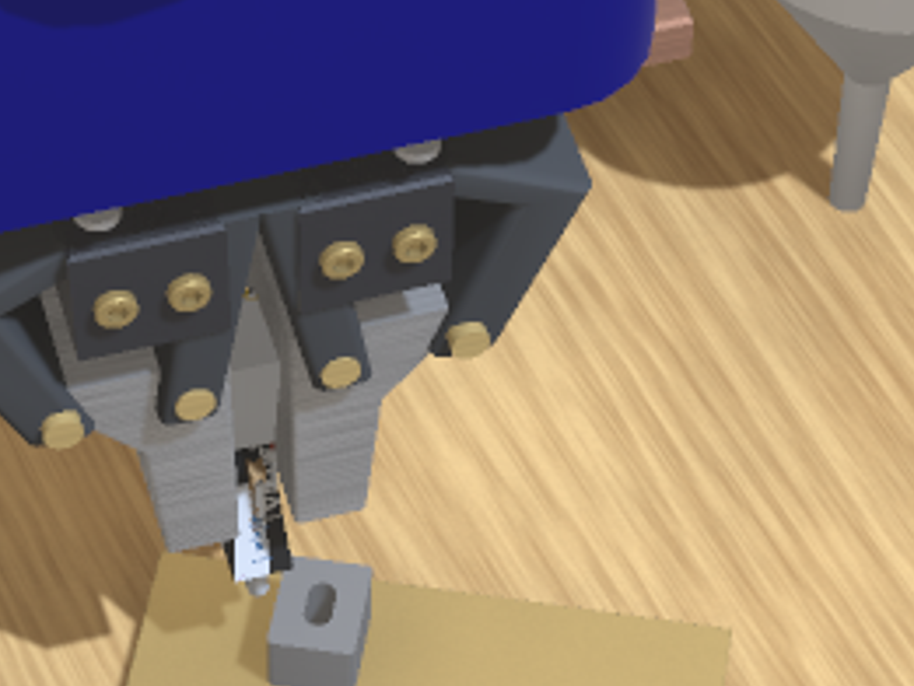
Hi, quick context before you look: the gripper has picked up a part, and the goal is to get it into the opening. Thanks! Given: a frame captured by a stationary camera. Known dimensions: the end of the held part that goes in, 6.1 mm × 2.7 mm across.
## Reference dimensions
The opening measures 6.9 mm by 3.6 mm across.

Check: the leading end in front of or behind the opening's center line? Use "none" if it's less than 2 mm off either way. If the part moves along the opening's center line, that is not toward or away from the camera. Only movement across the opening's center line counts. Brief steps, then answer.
Leading end at (254, 578), opening at (320, 604)
Gap along the axis ≈ 3.5 mm
Pushed straight in, it lands at (255, 595)
Its miss has a component of 9.3 px away from the viewer
Scale that way ≈ 6.19 px/mm
Offset = 9.3 / 6.19 = 1.5 mm
Answer: none

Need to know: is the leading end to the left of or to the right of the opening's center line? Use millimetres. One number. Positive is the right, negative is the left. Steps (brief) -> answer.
Leading end at (254, 578), opening at (320, 604)
Gap along the axis ≈ 3.5 mm
Pushed straight in, it lands at (255, 595)
Its miss has a component of 64.8 px to the left
Scale that way ≈ 7.91 px/mm
Offset = 64.8 / 7.91 = 8.2 mm
Answer: -8.2

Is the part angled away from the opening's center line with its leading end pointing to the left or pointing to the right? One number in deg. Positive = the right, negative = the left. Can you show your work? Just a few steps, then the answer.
Leading end at (254, 578)
30 mm back along its center line: (244, 422)
If it were straight, that would be at (250, 419)
The difference has a component of 6.2 px to the left
At about 8.43 px/mm, that's 6.2 / 8.43 = 0.7 mm
Its rear end leans asin(0.7 / 30) = 1° that way, so its leading end points to the right
Answer: +1

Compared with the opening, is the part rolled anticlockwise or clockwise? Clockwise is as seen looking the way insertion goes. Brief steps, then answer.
Across its leading end, its midline runs from (244, 581) to (265, 576)
Matched to the opening, that would run from (244, 577) to (265, 579)
So it's rolled about 25° anticlockwise
Answer: Anticlockwise
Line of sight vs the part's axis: 38°
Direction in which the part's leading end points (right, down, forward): [0.03, 0.58, 0.82]
